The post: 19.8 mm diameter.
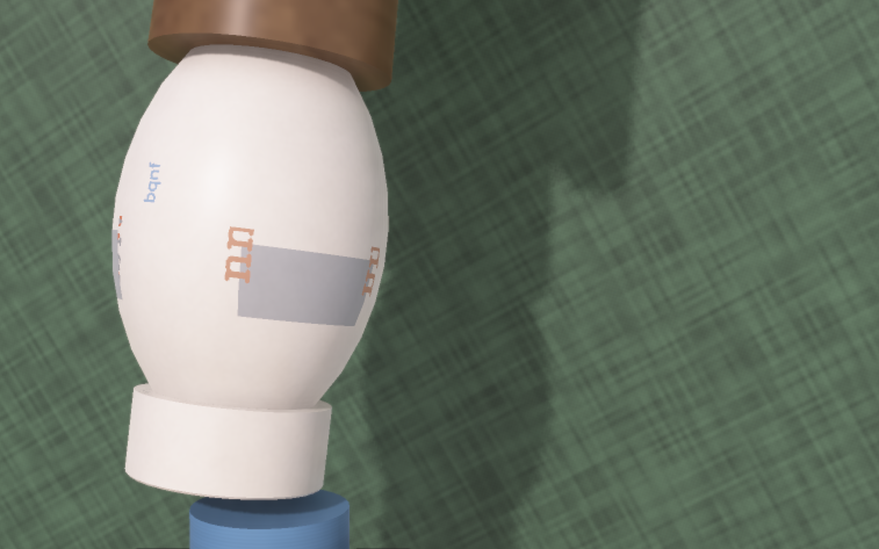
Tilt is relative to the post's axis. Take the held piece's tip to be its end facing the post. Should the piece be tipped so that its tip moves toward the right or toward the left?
Its tip should move toward the right.
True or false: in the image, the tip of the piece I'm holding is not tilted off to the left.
False
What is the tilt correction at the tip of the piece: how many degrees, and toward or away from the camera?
3° away from the camera
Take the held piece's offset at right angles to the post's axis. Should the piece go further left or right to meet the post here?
right
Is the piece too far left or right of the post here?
left
